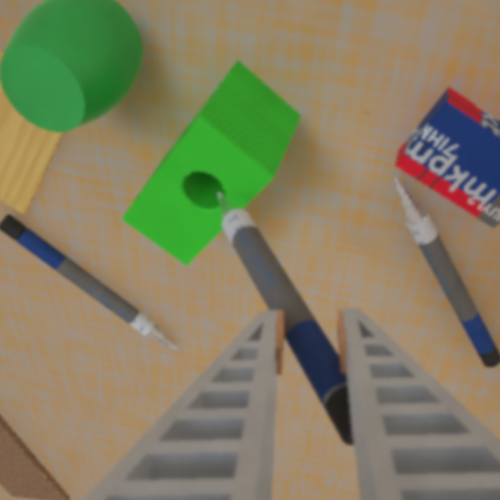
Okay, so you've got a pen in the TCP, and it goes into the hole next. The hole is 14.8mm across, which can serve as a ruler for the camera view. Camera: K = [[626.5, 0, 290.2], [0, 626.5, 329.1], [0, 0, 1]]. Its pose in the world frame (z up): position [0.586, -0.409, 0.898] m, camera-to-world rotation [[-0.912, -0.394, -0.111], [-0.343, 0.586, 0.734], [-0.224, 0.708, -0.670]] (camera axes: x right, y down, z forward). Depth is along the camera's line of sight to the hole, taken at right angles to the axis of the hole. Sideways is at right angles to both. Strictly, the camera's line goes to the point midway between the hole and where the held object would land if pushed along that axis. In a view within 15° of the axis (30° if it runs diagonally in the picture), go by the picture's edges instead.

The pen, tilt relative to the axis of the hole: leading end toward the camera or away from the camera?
away
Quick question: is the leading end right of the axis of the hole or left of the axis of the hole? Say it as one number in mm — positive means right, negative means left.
4.5
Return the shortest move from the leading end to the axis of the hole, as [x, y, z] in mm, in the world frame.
[5.6, 7.3, 0.0]
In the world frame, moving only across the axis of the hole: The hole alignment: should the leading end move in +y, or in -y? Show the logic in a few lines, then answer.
Move right ≈ -4.5 mm, along [-0.99, 0.14, 0.00]
Move away from the camera ≈ 8.0 mm, along [0.14, 0.99, 0.00]
y: -4.5 × 0.14 + 8.0 × 0.99 = 7.3 mm
Final answer: +y
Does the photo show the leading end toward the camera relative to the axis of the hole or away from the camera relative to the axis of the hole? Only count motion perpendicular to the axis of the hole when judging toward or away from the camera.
toward
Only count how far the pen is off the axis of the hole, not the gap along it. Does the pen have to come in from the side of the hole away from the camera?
No
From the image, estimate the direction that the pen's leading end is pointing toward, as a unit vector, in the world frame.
[0.49, 0.28, -0.83]
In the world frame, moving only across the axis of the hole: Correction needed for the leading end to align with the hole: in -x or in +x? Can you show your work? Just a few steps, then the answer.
Move right ≈ -4.5 mm, along [-0.99, 0.14, 0.00]
Move away from the camera ≈ 8.0 mm, along [0.14, 0.99, 0.00]
x: -4.5 × -0.99 + 8.0 × 0.14 = 5.6 mm
Final answer: +x
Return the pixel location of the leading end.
(219, 193)
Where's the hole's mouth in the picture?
(203, 191)
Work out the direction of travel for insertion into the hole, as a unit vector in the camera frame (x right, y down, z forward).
[0.22, -0.71, 0.67]
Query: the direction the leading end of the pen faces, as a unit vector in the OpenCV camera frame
[-0.35, -0.61, 0.71]
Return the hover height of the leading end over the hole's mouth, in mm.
6.4 mm
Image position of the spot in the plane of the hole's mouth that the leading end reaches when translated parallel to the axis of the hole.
(225, 182)
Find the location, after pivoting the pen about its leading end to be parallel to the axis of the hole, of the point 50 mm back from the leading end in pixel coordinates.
(162, 300)
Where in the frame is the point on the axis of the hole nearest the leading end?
(197, 202)
